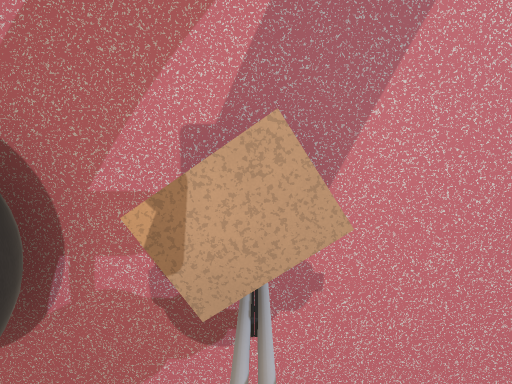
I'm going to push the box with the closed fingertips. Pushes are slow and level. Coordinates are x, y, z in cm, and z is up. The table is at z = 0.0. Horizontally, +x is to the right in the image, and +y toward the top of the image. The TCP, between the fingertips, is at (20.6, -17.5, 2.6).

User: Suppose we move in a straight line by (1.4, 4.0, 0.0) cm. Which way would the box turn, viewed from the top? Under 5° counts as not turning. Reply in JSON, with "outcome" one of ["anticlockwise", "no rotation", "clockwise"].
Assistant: {"outcome": "anticlockwise"}

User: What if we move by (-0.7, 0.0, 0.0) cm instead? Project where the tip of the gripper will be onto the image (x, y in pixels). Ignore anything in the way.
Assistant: (241, 285)

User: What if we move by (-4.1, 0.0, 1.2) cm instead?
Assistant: (174, 299)

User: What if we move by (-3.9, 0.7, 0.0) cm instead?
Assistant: (186, 274)
